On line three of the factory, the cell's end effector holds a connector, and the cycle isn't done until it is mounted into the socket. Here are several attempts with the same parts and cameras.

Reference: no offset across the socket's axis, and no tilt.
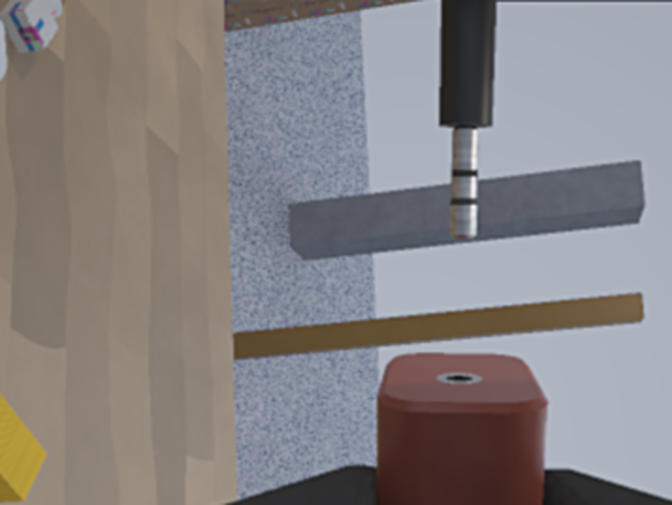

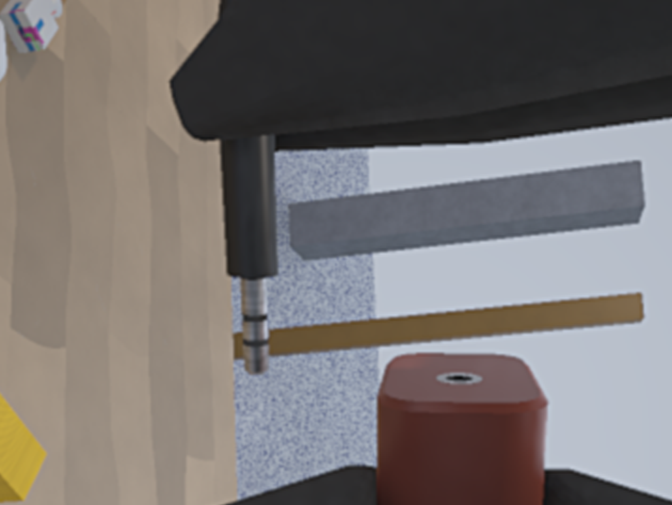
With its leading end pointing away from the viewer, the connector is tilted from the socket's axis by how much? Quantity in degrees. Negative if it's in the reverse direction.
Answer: 4.2
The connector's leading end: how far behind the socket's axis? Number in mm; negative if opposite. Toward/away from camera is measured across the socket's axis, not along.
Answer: 4
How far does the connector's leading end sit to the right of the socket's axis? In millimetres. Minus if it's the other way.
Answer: -29
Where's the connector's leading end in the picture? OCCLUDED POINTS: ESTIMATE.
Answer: (256, 372)
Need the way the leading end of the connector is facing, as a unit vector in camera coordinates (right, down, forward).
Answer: [-0.03, 0.93, 0.36]

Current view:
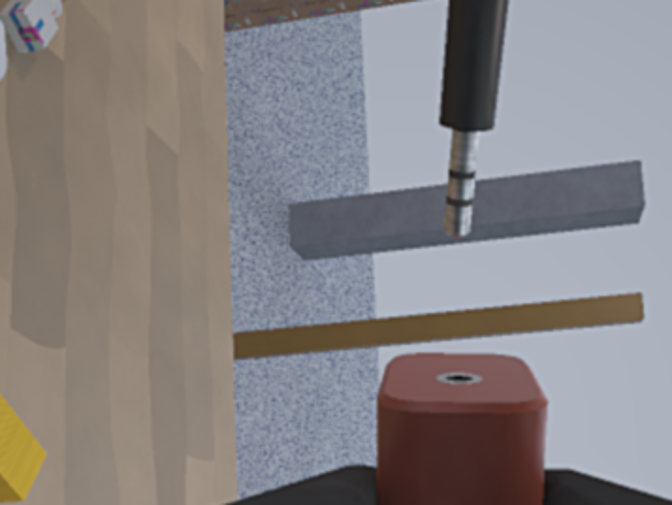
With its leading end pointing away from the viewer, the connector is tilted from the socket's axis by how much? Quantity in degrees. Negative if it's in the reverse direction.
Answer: 16.7
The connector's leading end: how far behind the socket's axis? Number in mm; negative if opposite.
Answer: 1
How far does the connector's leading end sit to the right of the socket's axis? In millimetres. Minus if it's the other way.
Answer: -1
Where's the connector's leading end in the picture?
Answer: (455, 234)
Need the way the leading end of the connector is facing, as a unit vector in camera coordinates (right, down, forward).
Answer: [-0.06, 0.83, 0.55]

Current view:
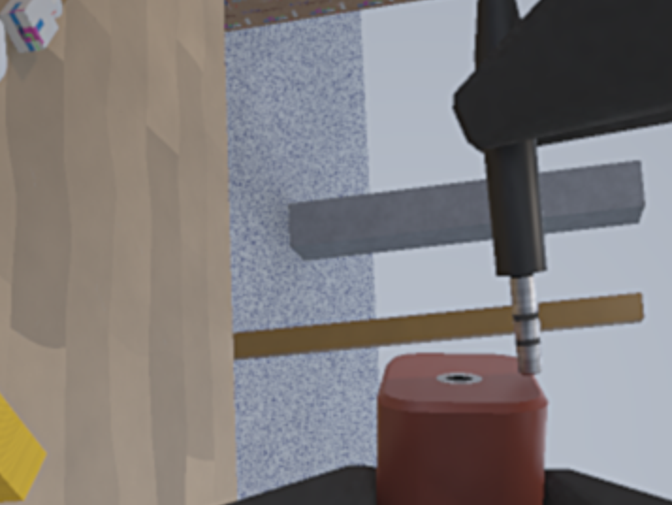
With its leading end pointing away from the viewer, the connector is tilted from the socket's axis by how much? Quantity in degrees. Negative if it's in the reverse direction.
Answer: -0.7
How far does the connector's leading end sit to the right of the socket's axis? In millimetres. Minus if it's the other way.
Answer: 10
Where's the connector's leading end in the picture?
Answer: (530, 373)
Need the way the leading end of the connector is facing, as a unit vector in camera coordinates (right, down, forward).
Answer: [0.13, 0.96, 0.26]

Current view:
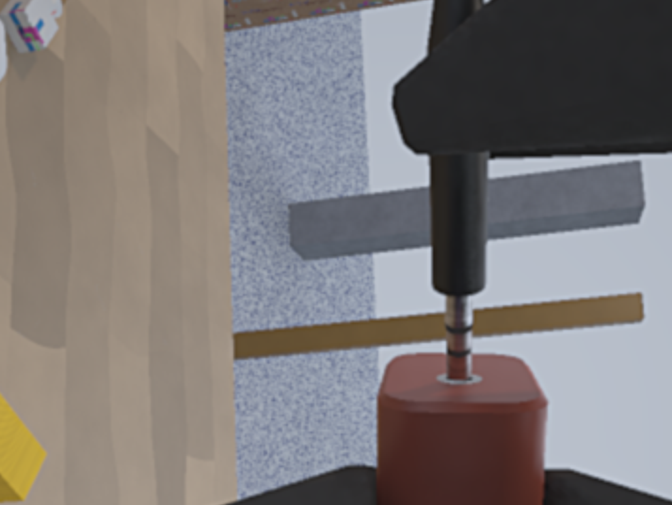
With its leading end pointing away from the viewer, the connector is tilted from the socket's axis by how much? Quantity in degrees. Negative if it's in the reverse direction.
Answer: 19.5
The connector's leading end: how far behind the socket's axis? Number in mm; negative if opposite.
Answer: -2
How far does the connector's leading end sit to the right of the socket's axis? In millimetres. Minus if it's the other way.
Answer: 0
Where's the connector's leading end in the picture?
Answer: (458, 377)
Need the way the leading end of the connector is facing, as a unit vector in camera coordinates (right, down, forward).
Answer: [0.03, 0.81, 0.59]

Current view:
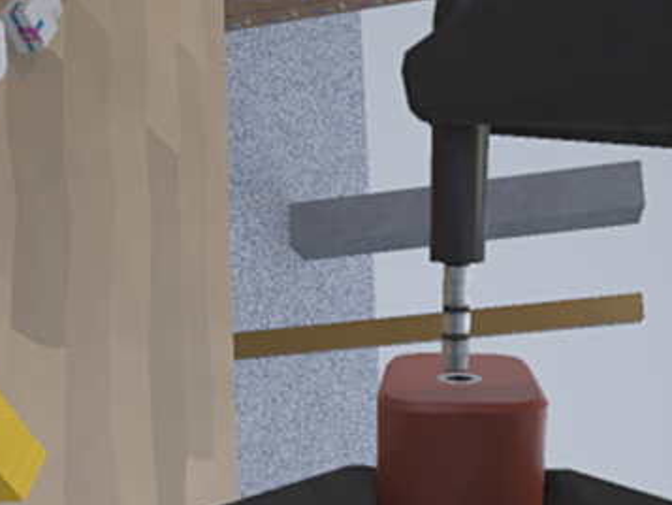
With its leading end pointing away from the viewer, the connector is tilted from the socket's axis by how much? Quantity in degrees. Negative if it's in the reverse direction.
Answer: 0.0
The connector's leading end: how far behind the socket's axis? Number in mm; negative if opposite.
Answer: -8
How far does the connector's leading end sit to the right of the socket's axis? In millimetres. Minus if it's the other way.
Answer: -1
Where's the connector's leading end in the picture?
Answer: (454, 371)
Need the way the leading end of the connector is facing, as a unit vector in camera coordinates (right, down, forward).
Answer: [-0.01, 0.96, 0.29]

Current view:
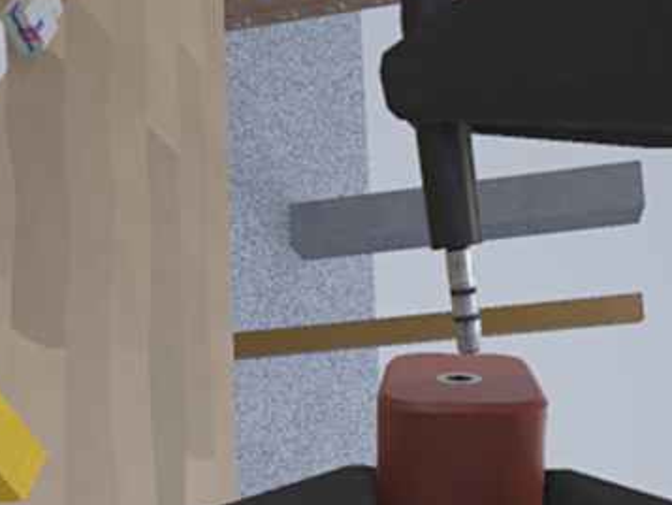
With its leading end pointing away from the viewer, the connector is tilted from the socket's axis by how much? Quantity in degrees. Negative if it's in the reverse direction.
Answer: -0.1
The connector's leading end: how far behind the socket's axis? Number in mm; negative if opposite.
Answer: -3
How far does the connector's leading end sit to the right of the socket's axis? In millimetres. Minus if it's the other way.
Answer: 1
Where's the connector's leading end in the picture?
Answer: (470, 351)
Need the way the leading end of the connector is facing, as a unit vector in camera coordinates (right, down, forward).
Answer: [0.14, 0.95, 0.27]

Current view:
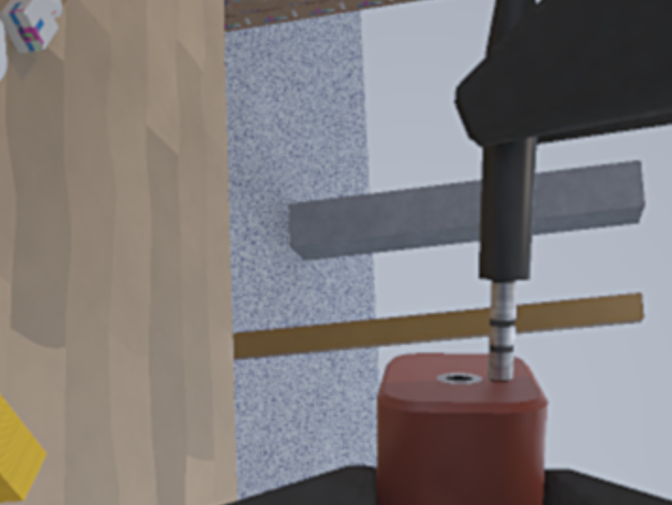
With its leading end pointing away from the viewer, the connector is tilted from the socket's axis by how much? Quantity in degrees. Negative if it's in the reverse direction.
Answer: 0.0
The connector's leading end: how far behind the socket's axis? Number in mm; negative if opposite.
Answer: -1
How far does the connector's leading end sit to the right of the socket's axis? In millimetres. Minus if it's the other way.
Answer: 6
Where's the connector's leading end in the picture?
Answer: (499, 380)
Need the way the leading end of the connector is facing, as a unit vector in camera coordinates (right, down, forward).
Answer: [-0.01, 0.96, 0.29]
